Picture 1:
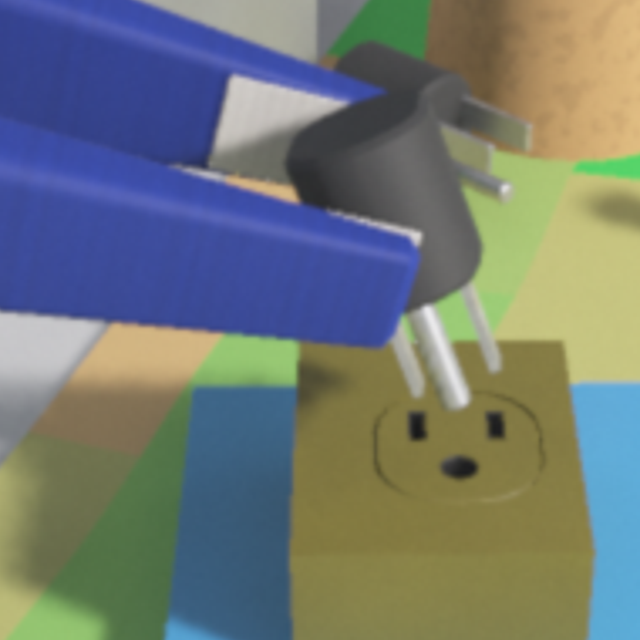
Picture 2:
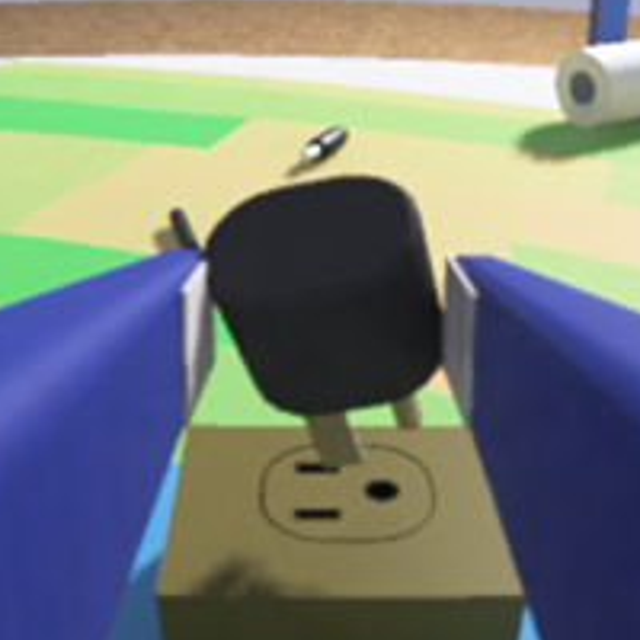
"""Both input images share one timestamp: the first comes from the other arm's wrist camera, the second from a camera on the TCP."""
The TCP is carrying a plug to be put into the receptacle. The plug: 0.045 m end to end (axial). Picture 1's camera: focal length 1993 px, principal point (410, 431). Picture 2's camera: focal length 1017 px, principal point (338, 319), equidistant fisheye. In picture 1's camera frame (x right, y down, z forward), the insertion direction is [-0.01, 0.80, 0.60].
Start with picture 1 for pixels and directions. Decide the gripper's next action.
Tilt the plug's rear end 21° right and 14° closer to the camera, pivoting on its tip. Shift the plug 4.1 mm farther from the camera. Then push it straight in.
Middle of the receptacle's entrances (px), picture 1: (457, 444)
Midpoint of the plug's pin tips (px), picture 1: (457, 390)
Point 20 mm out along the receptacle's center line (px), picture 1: (460, 341)
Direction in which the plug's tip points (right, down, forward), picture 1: [0.35, 0.87, 0.36]
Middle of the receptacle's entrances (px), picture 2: (347, 490)
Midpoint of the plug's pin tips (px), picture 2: (374, 426)
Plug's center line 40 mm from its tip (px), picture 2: (315, 257)
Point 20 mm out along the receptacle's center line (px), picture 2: (349, 391)
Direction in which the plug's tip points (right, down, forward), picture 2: [0.22, 0.64, 0.74]
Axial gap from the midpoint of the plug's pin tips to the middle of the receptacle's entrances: 13.6 mm
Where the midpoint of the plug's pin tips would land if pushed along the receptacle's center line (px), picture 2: (371, 492)
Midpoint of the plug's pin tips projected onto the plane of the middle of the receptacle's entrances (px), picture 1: (455, 460)
